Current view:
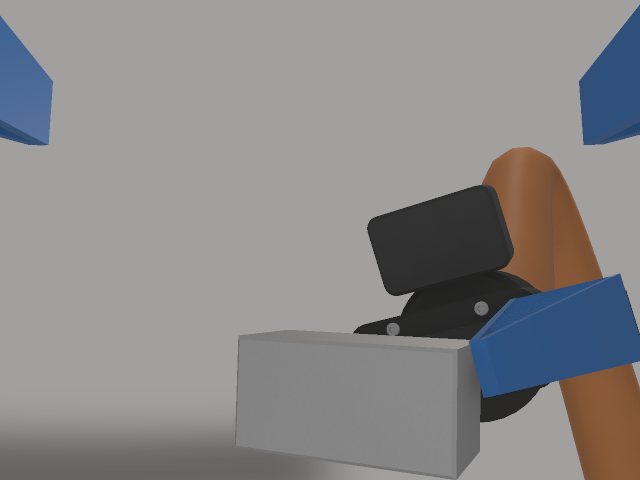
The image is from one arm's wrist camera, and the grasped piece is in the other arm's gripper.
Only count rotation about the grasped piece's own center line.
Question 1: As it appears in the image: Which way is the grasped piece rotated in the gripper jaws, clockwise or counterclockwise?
Clockwise
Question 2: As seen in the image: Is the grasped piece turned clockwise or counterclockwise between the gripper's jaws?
Clockwise
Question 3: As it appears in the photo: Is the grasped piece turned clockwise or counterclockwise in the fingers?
Clockwise
